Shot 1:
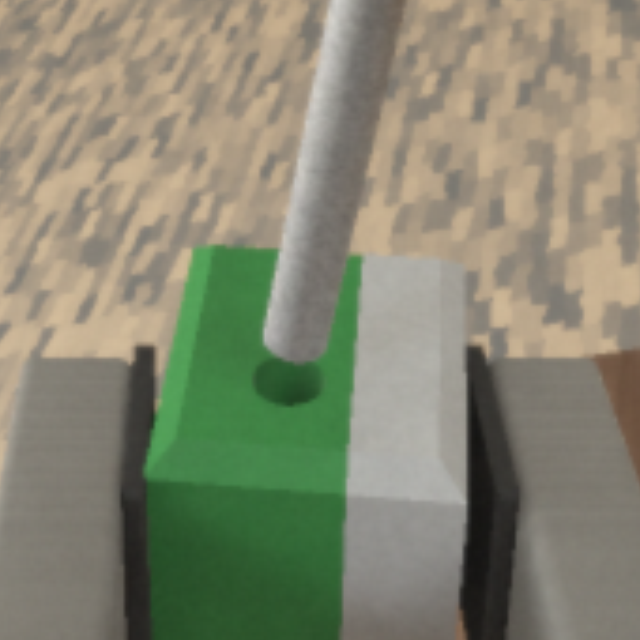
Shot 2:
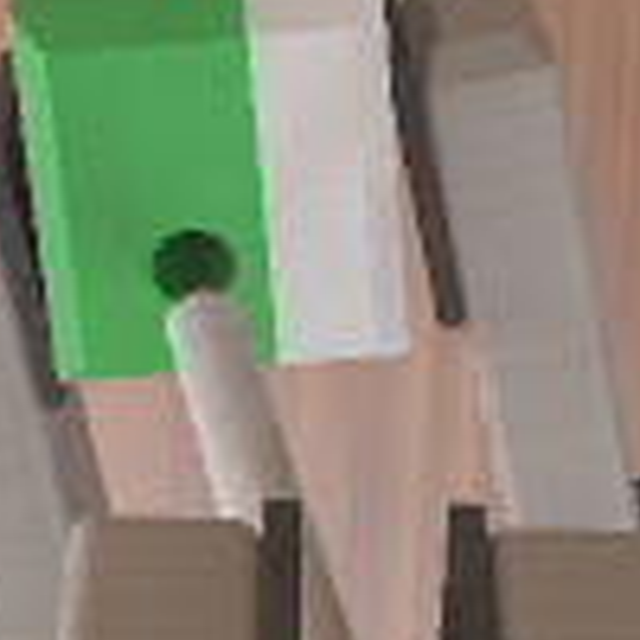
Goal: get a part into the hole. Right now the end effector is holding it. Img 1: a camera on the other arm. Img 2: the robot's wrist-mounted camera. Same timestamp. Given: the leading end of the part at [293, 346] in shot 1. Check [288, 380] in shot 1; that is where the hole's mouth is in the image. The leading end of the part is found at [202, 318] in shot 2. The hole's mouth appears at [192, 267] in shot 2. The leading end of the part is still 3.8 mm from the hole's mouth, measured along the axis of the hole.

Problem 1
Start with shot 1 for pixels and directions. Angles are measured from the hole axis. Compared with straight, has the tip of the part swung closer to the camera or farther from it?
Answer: farther

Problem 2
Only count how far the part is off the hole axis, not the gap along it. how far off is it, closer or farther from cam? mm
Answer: closer, 1.0 mm
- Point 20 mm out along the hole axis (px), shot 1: [290, 125]
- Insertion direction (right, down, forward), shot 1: [0.01, 0.85, 0.53]
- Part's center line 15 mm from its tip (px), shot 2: [252, 473]
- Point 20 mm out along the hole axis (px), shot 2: [196, 472]
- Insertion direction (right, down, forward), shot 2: [-0.03, -0.43, 0.90]
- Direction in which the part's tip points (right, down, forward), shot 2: [-0.18, -0.43, 0.89]
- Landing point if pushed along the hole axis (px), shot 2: [201, 282]
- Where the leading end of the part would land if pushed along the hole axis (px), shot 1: [293, 391]
